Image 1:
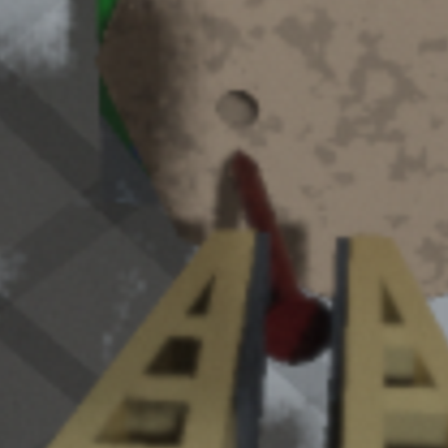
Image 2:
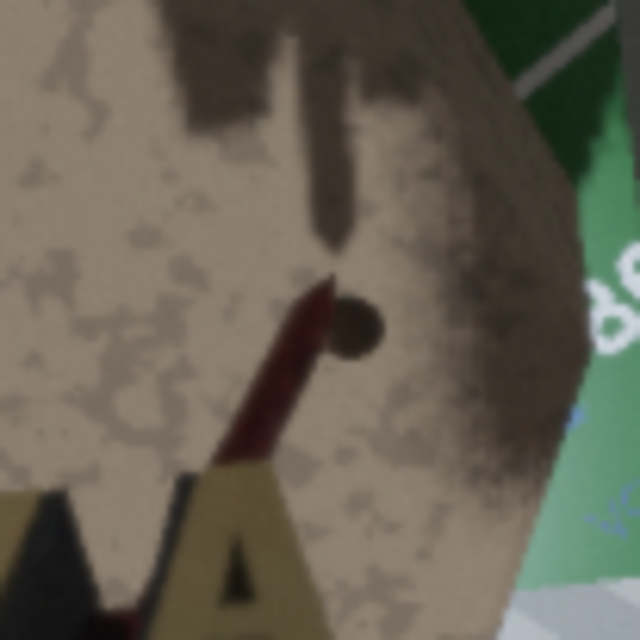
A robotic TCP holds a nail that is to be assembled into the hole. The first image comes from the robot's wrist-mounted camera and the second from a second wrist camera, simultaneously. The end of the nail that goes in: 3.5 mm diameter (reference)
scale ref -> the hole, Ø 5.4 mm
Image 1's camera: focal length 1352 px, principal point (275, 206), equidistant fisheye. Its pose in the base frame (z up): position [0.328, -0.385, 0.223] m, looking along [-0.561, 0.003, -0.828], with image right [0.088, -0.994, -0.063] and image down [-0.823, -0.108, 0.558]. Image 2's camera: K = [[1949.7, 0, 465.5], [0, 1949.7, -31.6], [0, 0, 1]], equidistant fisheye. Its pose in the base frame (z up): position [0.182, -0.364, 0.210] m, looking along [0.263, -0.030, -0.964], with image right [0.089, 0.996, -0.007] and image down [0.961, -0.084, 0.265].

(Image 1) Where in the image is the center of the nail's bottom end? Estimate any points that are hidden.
(238, 150)
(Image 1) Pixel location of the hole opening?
(237, 109)
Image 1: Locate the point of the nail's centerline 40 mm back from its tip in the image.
(294, 322)
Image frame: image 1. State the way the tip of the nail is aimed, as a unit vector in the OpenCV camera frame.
[-0.16, -0.46, 0.87]
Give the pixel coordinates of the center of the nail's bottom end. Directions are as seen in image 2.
(332, 276)
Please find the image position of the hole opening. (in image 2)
(349, 328)
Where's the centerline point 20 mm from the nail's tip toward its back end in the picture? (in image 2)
(250, 440)
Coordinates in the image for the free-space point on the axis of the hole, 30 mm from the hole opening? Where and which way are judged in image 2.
(318, 543)
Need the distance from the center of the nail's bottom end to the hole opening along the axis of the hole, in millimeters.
1.6 mm
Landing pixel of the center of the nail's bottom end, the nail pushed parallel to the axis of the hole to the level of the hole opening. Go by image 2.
(334, 267)
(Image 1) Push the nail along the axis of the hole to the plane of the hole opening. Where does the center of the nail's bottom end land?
(239, 144)
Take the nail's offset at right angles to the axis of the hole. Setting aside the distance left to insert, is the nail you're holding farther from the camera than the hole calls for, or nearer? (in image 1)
Farther
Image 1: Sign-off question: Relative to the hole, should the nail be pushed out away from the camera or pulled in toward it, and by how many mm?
In toward the camera, 4.9 mm
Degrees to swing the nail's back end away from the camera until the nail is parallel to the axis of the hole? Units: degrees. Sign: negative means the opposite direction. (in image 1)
8
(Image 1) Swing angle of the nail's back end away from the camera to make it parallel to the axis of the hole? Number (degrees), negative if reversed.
8
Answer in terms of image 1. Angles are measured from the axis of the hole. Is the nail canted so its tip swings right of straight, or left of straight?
Left
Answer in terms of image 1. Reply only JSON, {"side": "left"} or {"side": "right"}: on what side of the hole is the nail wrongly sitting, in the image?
{"side": "right"}
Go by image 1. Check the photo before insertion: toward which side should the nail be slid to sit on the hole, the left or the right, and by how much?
The left, 0.9 mm
